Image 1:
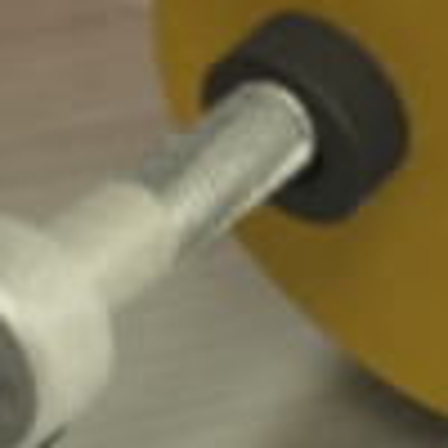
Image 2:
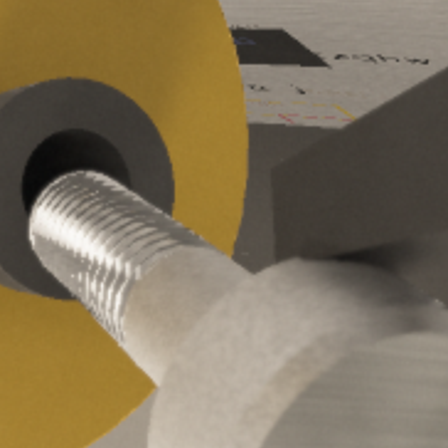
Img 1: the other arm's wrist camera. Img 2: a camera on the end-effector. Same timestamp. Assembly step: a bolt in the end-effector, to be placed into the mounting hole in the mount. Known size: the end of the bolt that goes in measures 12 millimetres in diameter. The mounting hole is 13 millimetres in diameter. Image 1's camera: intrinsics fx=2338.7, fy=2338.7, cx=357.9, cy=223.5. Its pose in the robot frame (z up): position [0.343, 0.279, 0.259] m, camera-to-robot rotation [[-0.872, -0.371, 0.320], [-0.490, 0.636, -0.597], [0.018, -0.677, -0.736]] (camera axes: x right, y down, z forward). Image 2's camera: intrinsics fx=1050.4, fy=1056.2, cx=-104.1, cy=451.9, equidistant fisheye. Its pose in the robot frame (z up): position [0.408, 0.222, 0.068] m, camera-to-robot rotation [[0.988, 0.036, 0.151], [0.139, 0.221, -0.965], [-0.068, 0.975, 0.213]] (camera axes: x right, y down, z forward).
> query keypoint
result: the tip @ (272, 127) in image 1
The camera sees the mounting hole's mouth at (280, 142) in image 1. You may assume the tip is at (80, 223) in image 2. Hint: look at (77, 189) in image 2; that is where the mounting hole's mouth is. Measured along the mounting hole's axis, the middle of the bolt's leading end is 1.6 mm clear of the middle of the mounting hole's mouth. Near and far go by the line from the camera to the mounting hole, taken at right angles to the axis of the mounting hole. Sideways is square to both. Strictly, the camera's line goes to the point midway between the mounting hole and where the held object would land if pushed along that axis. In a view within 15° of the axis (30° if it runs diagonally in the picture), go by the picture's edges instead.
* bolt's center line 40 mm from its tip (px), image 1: (63, 282)
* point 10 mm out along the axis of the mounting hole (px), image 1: (226, 191)
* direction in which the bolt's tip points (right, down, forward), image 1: [0.51, -0.43, 0.75]
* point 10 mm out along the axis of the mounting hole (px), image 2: (120, 188)
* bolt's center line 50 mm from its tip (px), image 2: (322, 435)
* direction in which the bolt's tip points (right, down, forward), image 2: [-0.16, -0.46, 0.87]
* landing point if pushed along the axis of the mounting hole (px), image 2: (74, 223)
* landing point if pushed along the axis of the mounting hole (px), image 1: (280, 120)
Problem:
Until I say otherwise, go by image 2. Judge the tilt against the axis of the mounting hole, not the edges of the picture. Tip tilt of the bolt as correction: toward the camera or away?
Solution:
As correction, the tip should be tilted 6° toward the camera.
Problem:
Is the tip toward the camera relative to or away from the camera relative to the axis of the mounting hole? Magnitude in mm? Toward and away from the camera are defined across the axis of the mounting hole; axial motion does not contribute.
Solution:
toward, 0.4 mm
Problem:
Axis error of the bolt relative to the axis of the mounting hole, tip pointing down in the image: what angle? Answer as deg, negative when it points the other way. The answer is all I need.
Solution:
-14
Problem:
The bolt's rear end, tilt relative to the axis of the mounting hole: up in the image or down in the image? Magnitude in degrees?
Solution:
down, 14°
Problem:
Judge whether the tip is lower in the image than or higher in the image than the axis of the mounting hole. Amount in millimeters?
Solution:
lower, 3.6 mm
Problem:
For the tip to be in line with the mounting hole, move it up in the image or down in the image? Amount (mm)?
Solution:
up, 3.6 mm
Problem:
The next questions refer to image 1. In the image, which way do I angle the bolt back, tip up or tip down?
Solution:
Tip up
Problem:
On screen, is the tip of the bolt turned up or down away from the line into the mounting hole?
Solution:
down
